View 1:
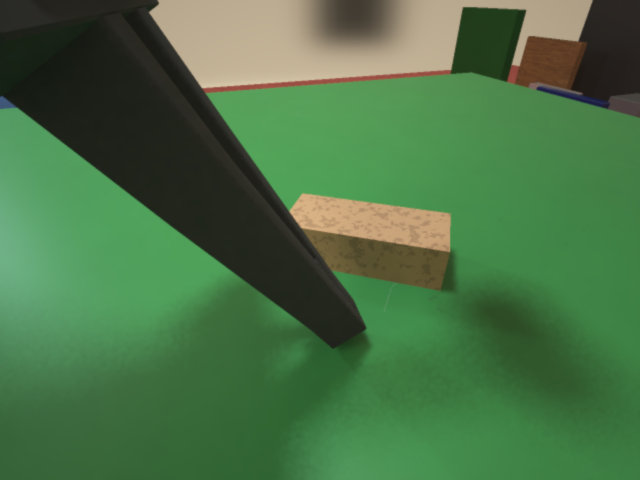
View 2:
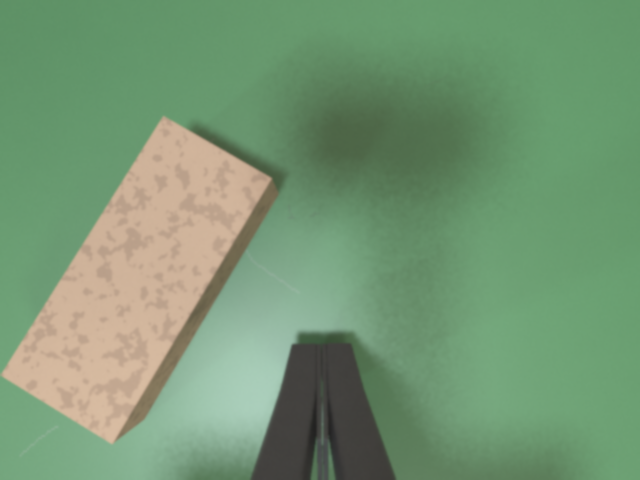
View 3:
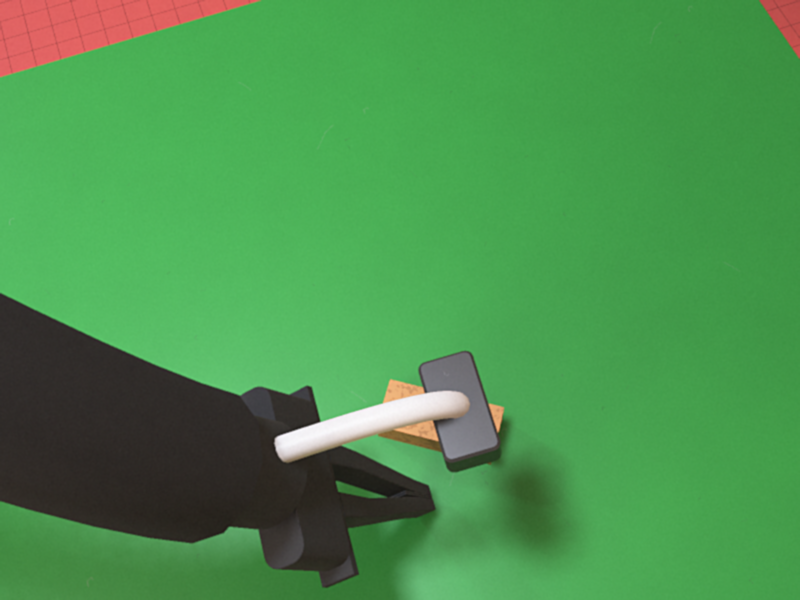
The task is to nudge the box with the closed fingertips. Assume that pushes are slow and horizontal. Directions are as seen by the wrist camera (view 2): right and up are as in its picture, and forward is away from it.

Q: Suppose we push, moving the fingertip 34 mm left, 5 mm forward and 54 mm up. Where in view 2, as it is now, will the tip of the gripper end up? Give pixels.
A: [211, 184]

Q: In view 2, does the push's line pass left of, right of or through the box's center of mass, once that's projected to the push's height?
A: Right of it

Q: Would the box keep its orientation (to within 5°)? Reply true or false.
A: false

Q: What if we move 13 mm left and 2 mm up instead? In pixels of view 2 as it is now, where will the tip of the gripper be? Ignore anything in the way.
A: [276, 358]

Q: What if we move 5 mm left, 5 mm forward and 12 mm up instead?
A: [306, 321]
